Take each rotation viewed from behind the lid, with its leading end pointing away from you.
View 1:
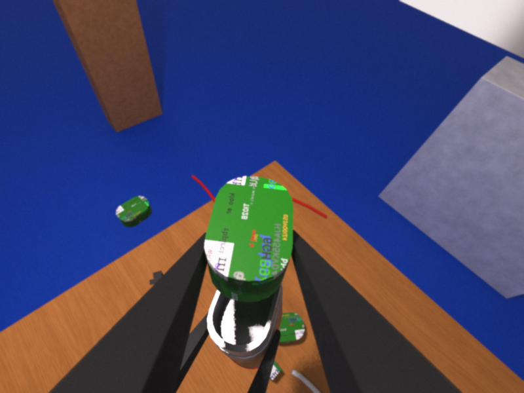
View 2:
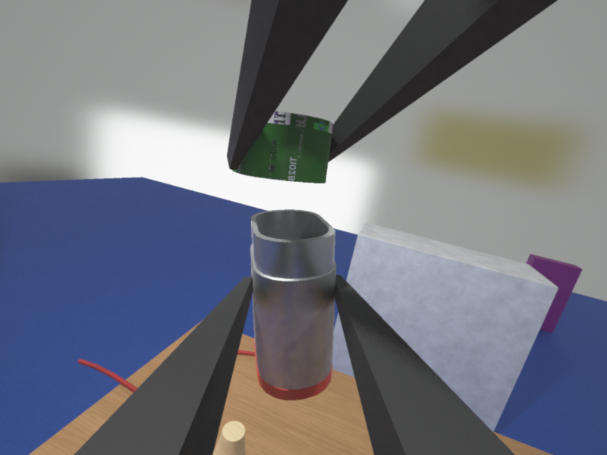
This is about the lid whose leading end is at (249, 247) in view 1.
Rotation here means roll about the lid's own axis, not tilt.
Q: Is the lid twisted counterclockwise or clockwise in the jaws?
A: Clockwise
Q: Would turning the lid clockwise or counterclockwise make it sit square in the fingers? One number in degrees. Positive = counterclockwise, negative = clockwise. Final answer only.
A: +8
